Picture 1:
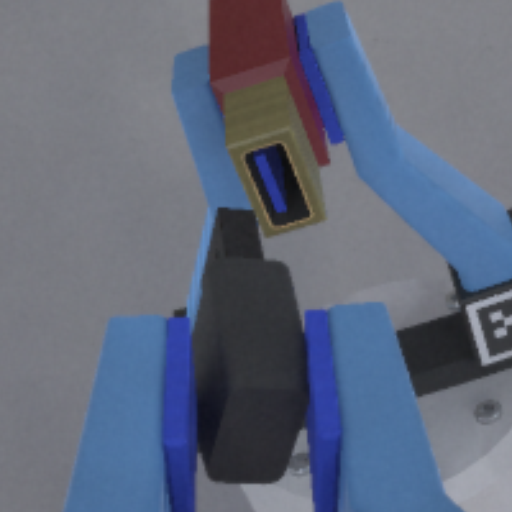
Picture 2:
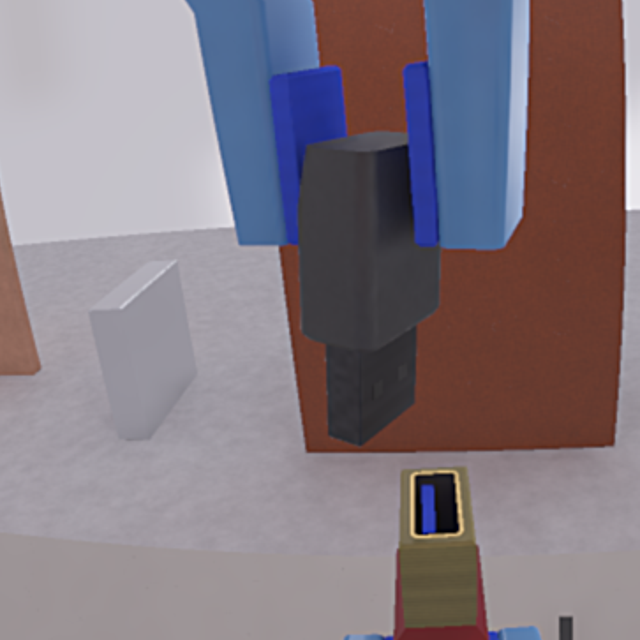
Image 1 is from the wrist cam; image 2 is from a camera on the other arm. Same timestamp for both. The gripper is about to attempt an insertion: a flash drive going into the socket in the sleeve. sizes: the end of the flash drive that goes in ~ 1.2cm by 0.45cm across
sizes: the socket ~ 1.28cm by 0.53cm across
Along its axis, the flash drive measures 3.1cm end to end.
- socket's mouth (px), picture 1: (277, 186)
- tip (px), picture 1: (227, 247)
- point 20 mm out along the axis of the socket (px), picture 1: (287, 288)
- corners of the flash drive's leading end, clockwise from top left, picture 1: (217, 205), (255, 208), (236, 286), (200, 283)
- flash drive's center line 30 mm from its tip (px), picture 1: (255, 427)
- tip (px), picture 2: (373, 420)
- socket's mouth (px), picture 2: (435, 502)
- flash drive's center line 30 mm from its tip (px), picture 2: (373, 155)
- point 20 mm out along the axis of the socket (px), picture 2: (427, 349)
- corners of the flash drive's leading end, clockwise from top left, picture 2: (326, 437), (383, 394), (416, 404), (361, 448)
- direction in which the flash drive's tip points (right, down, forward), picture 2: [0.00, 0.93, 0.38]
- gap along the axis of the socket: 1.11 cm
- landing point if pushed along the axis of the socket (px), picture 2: (380, 499)
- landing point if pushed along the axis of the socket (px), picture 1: (225, 193)
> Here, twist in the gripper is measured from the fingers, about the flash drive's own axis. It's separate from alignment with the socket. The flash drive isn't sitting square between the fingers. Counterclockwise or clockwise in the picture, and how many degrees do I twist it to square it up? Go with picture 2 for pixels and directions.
Counterclockwise, 13.0°
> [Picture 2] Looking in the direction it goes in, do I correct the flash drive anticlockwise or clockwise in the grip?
anticlockwise
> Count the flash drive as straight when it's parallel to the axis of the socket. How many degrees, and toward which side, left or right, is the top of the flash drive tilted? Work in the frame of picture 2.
4.8 degrees, right
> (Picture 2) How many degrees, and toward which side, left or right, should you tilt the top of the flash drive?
4.8 degrees, left
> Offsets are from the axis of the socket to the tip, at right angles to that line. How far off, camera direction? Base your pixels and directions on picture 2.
1.6 mm too far from the camera.
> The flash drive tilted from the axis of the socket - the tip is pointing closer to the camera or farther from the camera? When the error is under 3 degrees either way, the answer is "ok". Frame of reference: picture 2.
ok
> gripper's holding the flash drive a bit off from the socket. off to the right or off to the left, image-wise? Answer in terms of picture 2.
to the left
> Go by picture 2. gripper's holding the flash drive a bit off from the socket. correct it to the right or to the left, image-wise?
to the right
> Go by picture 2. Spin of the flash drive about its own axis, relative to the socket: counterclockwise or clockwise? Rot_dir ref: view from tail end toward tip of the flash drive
clockwise
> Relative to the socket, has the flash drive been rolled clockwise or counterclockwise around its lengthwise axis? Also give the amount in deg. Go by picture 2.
clockwise, 29.6 degrees
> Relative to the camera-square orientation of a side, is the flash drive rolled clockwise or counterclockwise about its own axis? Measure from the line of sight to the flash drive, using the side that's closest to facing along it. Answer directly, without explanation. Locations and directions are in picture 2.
clockwise
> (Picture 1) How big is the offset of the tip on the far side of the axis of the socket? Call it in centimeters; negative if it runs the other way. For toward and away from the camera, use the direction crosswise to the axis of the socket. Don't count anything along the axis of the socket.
0.06
